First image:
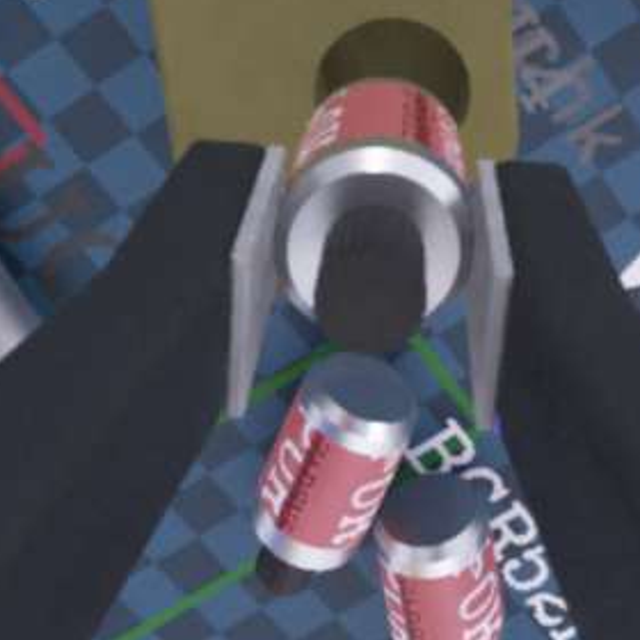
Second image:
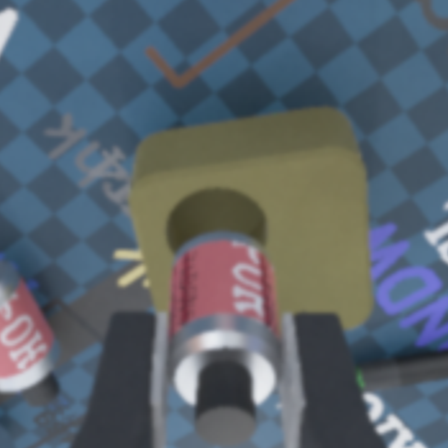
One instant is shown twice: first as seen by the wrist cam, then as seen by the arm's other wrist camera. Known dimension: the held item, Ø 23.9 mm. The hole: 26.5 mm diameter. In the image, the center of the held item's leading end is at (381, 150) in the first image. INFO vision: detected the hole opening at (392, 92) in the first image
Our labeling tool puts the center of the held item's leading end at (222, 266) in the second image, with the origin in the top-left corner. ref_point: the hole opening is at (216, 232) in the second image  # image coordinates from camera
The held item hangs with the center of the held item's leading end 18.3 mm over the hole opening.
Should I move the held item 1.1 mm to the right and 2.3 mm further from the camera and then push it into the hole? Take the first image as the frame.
Not yet. That move goes the wrong way. Swing the held item's tail end 5.2 deg further from the camera, pivoting on its leading end. Shift the held item 1.1 mm to the right and 2.3 mm nearer to the camera. Then slide it straight in.
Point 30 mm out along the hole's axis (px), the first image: (388, 170)
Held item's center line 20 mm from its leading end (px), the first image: (377, 200)
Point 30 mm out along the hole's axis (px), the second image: (218, 304)
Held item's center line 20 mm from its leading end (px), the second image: (223, 326)
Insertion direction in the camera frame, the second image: [0.03, -0.59, 0.81]
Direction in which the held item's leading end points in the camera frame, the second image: [0.02, -0.66, 0.75]
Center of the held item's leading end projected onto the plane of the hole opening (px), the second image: (221, 225)
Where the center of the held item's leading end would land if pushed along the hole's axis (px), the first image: (385, 104)
